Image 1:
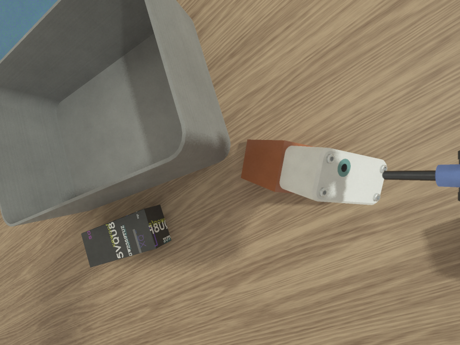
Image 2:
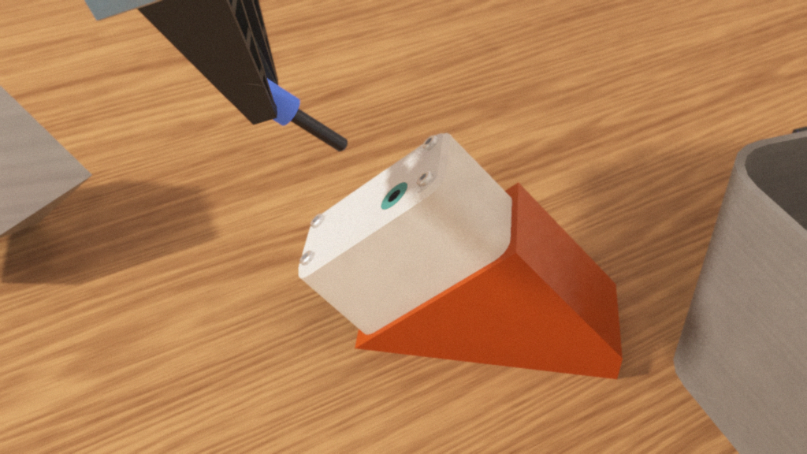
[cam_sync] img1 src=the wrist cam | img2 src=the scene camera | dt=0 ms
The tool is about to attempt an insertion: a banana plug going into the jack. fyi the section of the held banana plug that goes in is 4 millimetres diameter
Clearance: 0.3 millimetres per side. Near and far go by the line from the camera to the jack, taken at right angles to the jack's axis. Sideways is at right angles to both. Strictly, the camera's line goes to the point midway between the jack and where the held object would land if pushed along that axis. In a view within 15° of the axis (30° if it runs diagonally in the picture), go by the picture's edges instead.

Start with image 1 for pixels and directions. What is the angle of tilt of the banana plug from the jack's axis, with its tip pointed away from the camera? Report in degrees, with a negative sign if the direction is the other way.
-7
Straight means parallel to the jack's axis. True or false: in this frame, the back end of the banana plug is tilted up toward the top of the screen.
True
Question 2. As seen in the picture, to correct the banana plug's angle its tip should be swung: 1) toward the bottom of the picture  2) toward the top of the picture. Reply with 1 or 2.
2
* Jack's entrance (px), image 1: (344, 167)
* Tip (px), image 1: (383, 175)
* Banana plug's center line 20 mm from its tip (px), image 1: (446, 175)
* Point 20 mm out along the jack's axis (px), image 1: (383, 173)
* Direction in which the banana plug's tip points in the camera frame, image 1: [-0.51, 0.00, 0.86]
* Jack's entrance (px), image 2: (394, 196)
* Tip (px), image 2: (344, 146)
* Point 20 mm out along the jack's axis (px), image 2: (344, 147)
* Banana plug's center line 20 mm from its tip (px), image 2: (284, 108)
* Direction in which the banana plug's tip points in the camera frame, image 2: [0.75, 0.46, 0.47]
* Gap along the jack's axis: 20.0 mm
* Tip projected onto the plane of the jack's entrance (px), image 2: (394, 194)
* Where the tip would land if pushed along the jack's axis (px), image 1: (343, 168)
